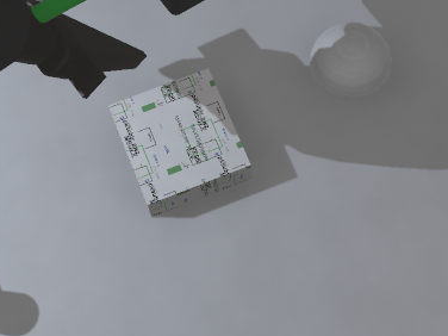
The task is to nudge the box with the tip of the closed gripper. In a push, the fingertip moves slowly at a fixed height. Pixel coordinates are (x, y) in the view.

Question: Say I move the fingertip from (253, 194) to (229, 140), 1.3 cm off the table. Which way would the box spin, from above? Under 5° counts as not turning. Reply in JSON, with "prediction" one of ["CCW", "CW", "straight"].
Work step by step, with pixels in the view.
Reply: In the view, it goes mostly up.
The center of mass is at (180, 142).
The push's line passes right of the center of mass.
Pushing up, right of the center of mass, turns it counterclockwise.
Answer: {"prediction": "CCW"}
